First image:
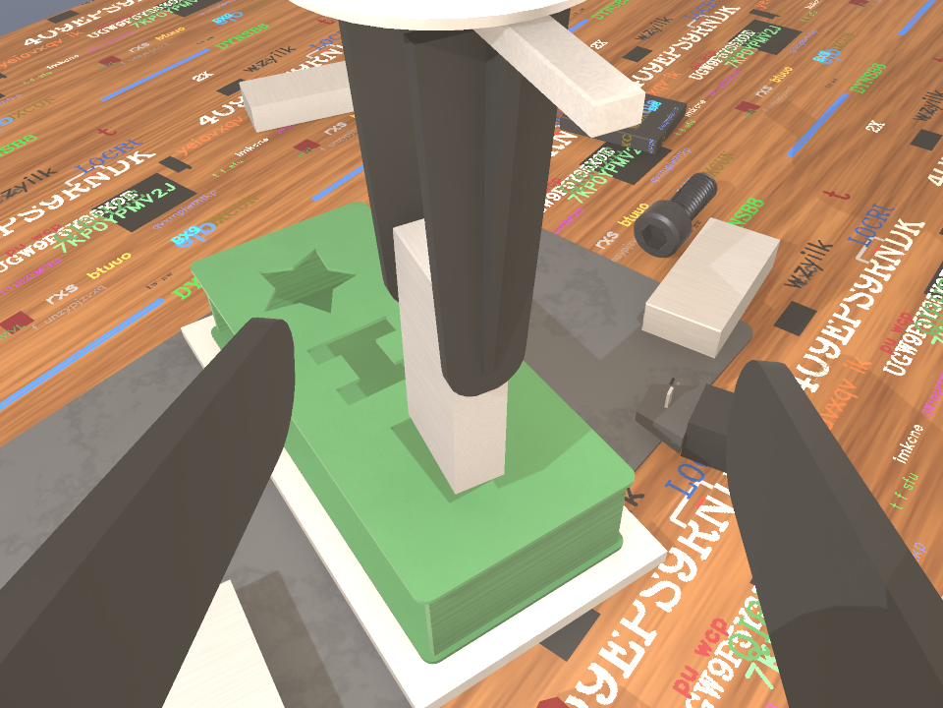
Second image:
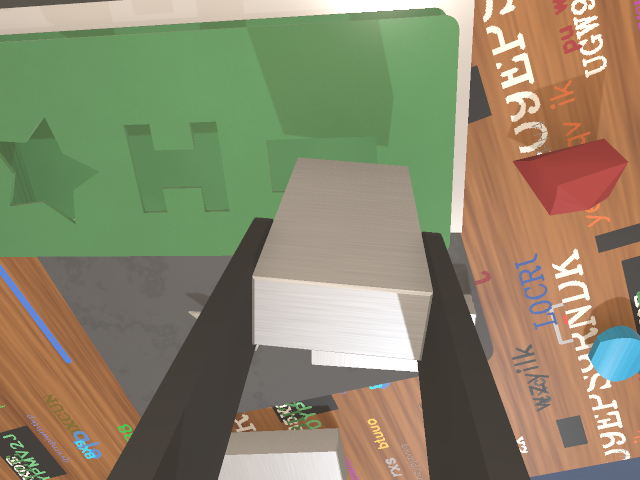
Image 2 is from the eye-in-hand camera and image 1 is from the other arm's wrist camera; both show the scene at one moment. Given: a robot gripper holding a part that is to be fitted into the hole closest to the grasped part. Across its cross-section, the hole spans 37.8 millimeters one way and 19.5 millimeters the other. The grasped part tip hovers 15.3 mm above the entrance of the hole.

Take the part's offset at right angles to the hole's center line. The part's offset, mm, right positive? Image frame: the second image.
10.7 mm
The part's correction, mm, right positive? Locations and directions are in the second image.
-10.7 mm
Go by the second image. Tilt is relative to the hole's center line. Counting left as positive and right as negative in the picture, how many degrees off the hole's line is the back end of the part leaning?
-2°
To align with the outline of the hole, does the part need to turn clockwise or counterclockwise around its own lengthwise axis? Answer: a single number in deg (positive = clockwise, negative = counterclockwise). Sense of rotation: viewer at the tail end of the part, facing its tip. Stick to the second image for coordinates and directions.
-7
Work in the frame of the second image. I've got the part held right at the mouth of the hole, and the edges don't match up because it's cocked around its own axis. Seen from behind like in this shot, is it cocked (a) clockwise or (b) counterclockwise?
a
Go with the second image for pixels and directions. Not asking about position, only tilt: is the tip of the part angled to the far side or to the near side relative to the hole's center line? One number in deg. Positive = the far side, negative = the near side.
1
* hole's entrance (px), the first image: (443, 450)
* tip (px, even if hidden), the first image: (454, 444)
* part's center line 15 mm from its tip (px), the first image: (454, 412)
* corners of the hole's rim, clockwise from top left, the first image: (389, 427), (438, 403), (500, 475), (449, 503)
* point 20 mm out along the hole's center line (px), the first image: (441, 410)
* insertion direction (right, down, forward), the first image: [0.02, 0.71, 0.70]
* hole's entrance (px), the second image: (322, 165)
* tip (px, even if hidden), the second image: (350, 185)
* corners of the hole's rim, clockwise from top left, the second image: (266, 140), (376, 136), (377, 190), (272, 192)
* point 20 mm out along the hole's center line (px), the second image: (315, 186)
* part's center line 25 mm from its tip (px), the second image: (347, 217)
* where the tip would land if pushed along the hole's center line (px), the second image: (353, 169)
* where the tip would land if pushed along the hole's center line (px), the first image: (456, 474)
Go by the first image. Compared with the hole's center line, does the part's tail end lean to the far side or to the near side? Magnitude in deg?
near side, 1 degree
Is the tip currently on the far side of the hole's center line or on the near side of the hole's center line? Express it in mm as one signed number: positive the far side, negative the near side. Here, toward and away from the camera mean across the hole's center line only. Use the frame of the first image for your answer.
-10.2
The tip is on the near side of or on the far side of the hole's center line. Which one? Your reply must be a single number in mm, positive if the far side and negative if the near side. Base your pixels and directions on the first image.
-10.2
